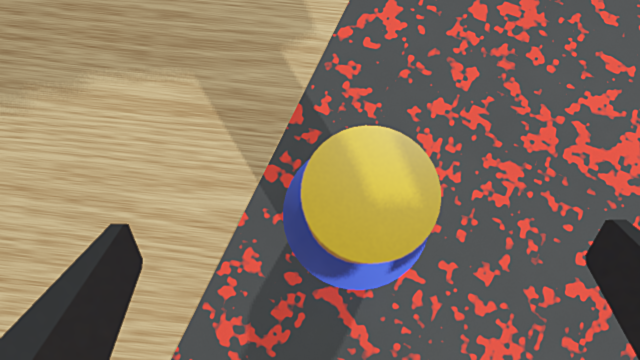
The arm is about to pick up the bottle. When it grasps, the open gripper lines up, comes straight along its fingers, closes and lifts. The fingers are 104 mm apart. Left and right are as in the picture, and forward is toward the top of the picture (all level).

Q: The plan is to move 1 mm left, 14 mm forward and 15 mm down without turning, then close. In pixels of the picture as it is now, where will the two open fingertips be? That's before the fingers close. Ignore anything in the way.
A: (163, 193) and (548, 190)

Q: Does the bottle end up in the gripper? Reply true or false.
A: true

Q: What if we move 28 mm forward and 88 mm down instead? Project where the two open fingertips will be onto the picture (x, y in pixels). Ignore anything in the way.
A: (228, 190) and (458, 188)
